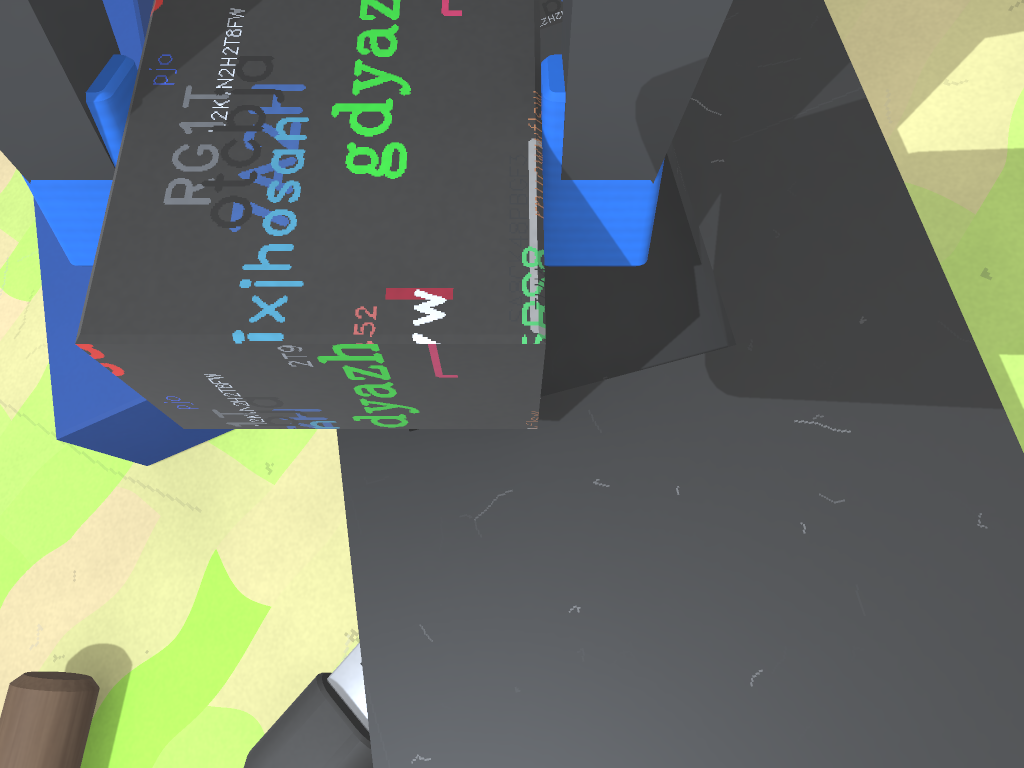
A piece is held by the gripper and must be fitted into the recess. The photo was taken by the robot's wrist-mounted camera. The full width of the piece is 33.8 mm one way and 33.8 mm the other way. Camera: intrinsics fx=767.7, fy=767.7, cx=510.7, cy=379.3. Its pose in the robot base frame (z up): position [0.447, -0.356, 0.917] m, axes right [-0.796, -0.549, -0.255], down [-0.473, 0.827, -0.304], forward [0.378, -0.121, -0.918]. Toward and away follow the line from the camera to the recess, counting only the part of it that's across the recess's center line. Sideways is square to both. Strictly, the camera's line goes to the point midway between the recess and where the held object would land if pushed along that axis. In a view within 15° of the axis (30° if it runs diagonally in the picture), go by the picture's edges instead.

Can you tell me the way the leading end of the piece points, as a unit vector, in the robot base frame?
[0.18, 0.19, -0.97]
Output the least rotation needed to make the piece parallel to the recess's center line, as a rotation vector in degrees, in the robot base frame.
[-11, 10, 0]
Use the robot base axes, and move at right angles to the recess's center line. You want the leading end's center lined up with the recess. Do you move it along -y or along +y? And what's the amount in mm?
-y, 13 mm
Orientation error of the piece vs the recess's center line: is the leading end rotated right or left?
Left
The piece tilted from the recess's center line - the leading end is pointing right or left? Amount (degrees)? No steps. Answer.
Left, 14°
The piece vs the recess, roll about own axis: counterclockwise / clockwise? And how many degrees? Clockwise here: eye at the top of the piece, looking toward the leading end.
Clockwise, 10°
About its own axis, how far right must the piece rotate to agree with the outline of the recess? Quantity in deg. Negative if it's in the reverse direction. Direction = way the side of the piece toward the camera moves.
10
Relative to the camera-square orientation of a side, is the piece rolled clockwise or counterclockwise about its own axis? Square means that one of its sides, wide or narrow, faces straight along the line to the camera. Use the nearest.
Clockwise
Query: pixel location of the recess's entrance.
(533, 245)
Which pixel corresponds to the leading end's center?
(373, 276)
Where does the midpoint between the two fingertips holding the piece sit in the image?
(363, 244)
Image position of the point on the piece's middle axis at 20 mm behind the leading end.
(331, 153)
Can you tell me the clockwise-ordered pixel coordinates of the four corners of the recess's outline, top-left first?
(370, 164), (649, 71), (736, 344), (409, 431)
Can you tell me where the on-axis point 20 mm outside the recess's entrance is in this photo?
(480, 136)
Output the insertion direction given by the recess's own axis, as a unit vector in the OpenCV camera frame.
[0.25, 0.30, 0.92]
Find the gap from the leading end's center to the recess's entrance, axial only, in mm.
7 mm
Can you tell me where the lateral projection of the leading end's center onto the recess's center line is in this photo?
(518, 213)
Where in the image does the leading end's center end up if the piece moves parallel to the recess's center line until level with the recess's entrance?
(398, 302)
